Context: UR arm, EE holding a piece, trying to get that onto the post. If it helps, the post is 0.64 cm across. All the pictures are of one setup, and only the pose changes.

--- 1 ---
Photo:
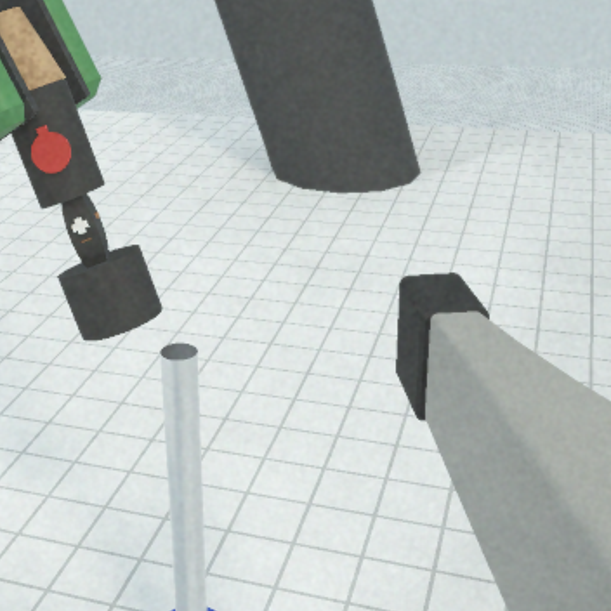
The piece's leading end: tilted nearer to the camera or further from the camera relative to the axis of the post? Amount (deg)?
Nearer, 14 degrees

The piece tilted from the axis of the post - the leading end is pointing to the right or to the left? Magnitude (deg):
Right, 17 degrees

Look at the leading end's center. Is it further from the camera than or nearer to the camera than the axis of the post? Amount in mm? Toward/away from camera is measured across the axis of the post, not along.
Further, 6.2 mm

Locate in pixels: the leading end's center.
(123, 324)

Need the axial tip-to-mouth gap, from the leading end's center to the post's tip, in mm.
2.8 mm

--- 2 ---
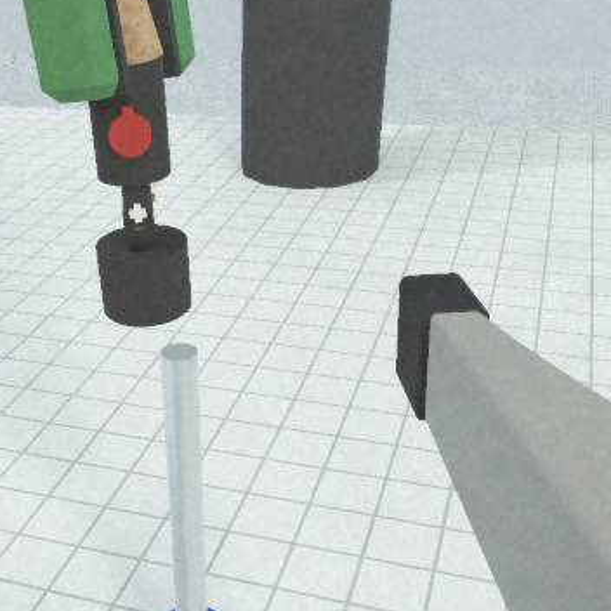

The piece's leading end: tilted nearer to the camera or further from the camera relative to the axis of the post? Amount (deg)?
Further, 2 degrees

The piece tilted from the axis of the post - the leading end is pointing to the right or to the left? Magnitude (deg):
Right, 2 degrees

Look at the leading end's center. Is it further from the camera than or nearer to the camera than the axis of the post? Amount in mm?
Further, 3.3 mm

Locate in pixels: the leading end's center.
(147, 306)

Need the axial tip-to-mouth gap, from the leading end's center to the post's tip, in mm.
7.1 mm

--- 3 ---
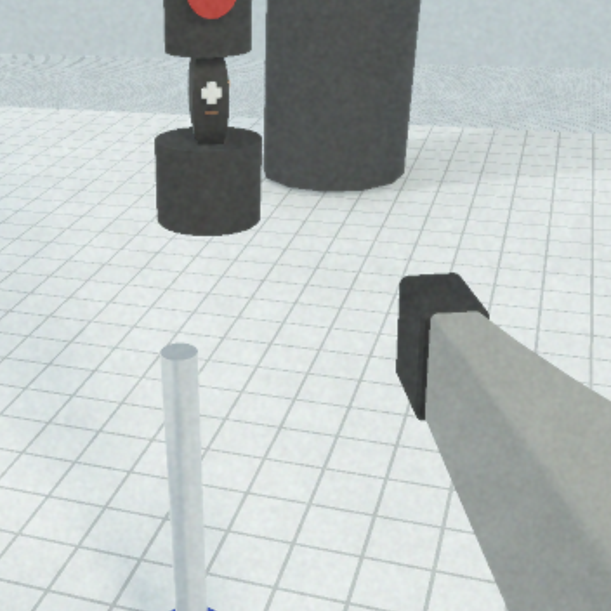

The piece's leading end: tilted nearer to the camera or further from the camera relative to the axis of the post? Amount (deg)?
Nearer, 2 degrees

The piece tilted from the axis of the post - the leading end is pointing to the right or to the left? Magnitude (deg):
Left, 1 degree

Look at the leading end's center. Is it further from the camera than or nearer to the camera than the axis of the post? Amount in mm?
Nearer, 10.7 mm

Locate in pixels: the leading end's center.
(208, 220)

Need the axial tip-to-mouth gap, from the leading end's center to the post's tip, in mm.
26.8 mm

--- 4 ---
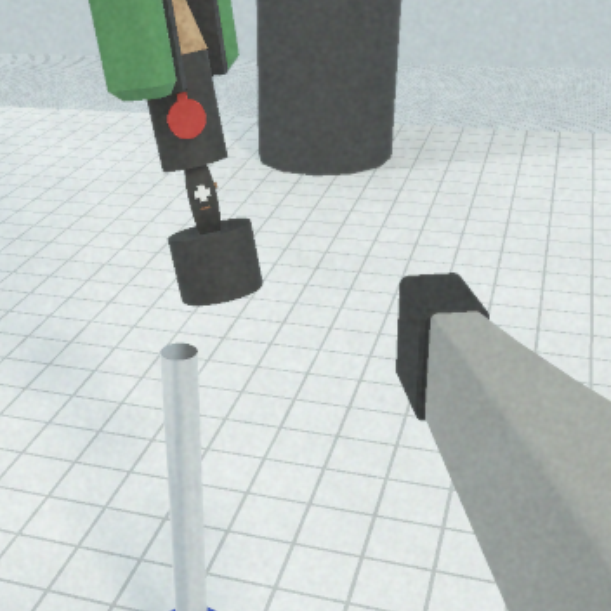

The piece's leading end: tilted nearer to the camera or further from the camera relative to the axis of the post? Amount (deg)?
Nearer, 11 degrees

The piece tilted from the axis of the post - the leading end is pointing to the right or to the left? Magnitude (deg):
Right, 10 degrees

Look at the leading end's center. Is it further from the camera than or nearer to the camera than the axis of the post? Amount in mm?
Further, 14.0 mm

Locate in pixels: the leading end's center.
(222, 293)

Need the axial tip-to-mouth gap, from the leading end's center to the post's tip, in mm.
4.1 mm

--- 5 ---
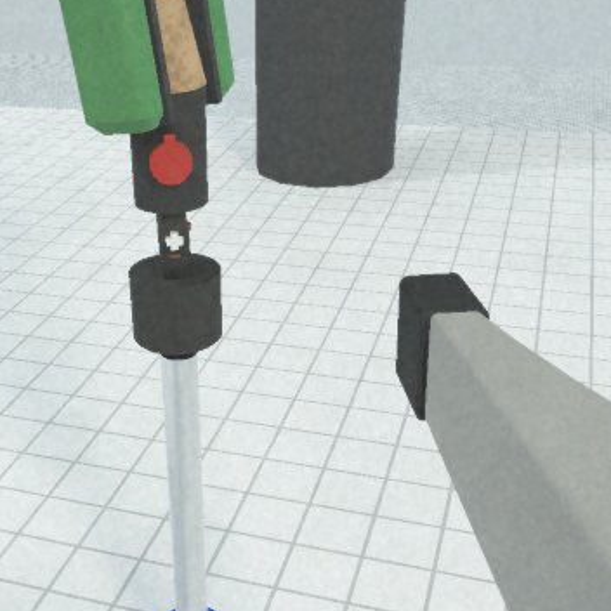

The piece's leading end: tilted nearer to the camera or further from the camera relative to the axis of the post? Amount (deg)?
0 degrees

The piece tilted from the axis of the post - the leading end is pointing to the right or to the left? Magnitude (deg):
0 degrees

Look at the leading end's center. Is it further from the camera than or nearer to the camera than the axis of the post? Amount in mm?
0.0 mm

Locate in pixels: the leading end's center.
(177, 334)

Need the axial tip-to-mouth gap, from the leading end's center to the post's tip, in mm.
3.2 mm

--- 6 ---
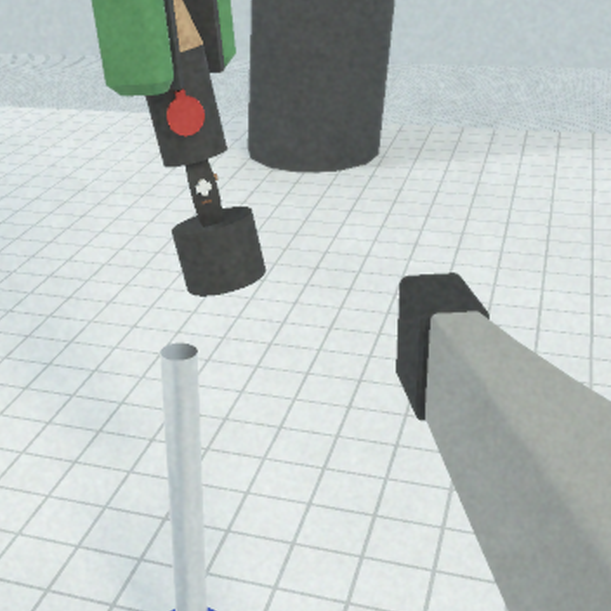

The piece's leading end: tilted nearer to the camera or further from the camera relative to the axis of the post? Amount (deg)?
Nearer, 7 degrees

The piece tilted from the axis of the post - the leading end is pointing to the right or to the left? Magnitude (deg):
Right, 12 degrees

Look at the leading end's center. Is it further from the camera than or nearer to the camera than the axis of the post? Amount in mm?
Further, 19.2 mm

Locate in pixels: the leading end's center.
(226, 281)

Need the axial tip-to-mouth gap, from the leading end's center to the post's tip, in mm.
4.1 mm

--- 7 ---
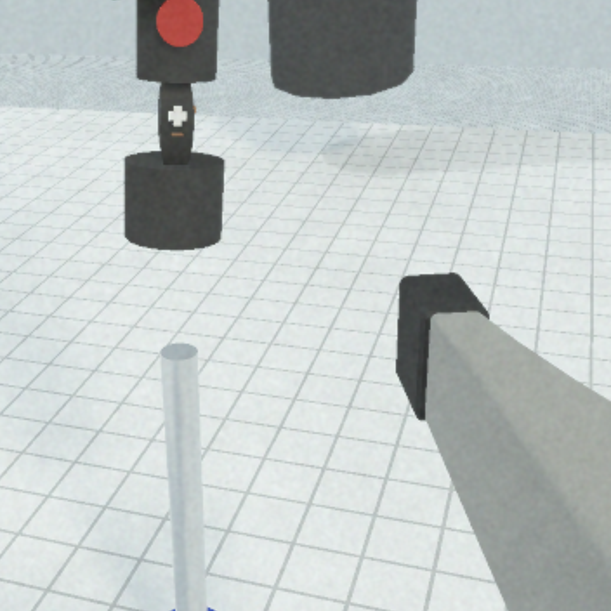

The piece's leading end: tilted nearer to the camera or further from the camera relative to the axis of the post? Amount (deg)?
Nearer, 6 degrees

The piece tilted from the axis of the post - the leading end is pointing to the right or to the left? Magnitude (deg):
Left, 4 degrees

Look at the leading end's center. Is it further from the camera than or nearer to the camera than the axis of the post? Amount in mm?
Nearer, 4.4 mm

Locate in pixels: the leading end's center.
(172, 237)

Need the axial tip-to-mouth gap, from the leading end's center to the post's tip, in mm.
22.0 mm
